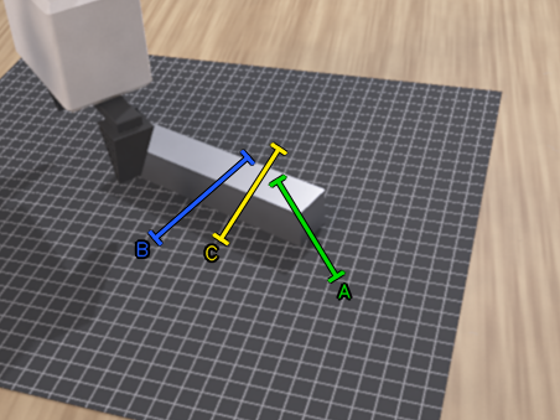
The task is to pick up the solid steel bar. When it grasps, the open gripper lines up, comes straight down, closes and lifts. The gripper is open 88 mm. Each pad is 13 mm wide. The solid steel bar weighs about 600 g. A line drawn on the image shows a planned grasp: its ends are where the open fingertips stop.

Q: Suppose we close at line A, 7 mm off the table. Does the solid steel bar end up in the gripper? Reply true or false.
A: false
